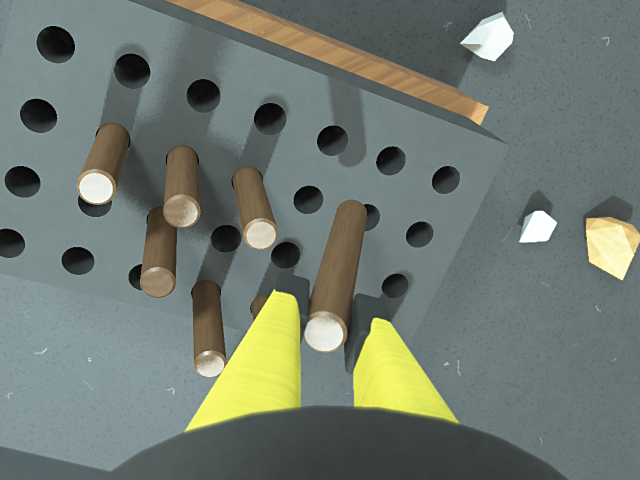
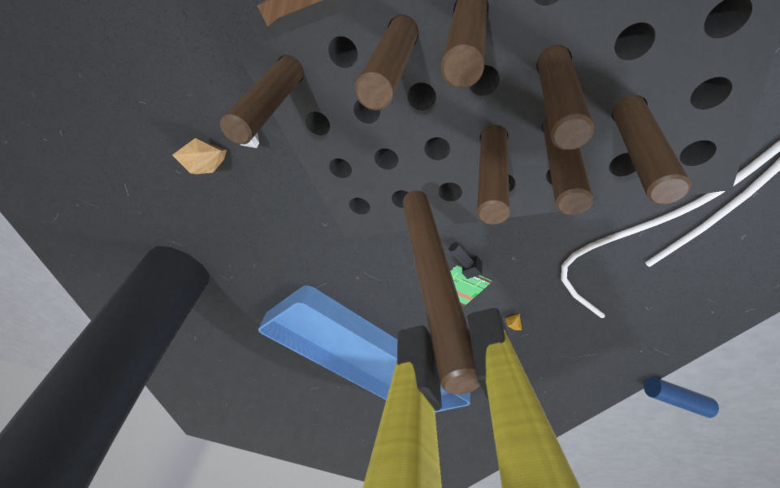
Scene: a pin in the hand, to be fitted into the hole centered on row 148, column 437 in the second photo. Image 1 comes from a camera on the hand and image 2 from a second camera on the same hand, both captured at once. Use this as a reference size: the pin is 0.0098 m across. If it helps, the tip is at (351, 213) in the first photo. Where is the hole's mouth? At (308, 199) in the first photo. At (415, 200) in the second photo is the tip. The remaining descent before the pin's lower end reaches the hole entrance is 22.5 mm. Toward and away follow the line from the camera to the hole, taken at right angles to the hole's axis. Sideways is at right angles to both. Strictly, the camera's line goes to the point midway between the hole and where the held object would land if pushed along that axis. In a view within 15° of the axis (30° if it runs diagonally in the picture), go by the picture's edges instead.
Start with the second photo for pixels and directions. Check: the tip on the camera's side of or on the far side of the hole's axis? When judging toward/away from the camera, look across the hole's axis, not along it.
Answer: Far side
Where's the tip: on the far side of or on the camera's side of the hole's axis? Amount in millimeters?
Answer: Far side, 9.9 mm
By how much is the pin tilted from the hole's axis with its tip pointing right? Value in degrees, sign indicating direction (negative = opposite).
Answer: -15
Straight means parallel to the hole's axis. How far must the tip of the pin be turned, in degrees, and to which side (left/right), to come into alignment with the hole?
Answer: 15 degrees, right
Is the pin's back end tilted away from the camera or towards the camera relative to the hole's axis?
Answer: Towards
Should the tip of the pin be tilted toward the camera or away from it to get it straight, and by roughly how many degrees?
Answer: Toward the camera, 10°
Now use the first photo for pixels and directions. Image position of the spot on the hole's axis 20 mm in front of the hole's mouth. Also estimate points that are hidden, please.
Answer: (318, 222)
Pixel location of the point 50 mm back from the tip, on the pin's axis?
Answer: (336, 277)
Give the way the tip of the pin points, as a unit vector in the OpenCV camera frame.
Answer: [0.12, -0.36, 0.93]
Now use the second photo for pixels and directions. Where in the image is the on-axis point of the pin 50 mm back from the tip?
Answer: (439, 293)
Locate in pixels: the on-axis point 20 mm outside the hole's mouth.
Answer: (431, 178)
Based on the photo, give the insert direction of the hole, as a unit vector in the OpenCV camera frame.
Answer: [0.19, -0.71, 0.67]
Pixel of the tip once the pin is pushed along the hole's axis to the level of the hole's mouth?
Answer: (422, 166)
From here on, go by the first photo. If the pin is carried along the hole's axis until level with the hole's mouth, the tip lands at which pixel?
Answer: (337, 188)
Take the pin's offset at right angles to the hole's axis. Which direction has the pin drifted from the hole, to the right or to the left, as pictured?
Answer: It has drifted to the right.
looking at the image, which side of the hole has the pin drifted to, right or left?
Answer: right
